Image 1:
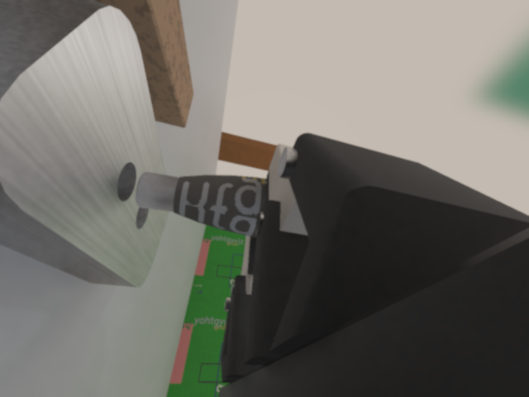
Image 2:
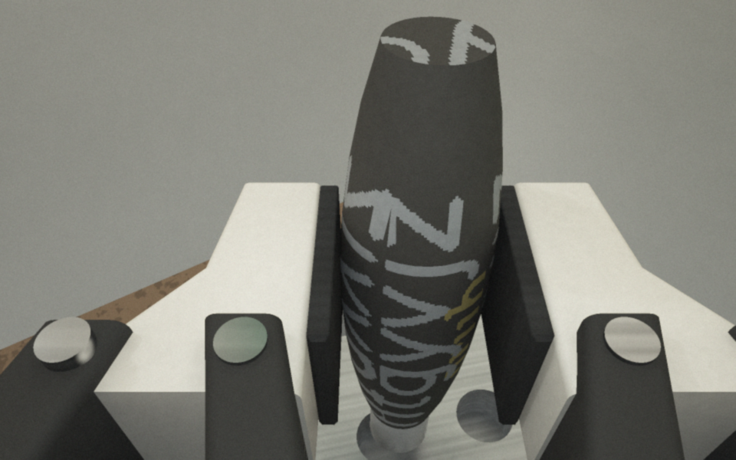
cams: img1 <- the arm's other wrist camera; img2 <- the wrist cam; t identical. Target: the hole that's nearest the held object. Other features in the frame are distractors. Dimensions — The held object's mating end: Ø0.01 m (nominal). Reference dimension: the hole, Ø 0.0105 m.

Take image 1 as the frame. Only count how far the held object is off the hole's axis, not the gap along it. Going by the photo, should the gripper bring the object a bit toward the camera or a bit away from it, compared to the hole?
A bit toward the camera, 2 mm.
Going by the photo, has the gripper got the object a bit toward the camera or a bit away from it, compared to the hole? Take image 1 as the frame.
A bit away from the camera, 2 mm.
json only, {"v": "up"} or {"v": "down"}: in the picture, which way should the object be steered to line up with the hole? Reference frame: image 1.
{"v": "up"}
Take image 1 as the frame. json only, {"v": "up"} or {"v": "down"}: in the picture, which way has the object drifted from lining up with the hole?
{"v": "down"}
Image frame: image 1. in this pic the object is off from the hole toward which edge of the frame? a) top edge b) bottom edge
b
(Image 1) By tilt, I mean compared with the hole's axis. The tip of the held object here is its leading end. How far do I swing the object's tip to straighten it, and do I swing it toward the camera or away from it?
2°, away from the camera
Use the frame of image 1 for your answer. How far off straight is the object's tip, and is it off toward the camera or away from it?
2°, toward the camera
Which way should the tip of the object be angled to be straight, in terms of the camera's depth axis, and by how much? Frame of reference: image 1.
Away from the camera, 2°
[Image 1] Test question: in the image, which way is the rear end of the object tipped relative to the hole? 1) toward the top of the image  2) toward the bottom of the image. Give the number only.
1
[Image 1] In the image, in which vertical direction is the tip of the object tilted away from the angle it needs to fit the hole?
Down
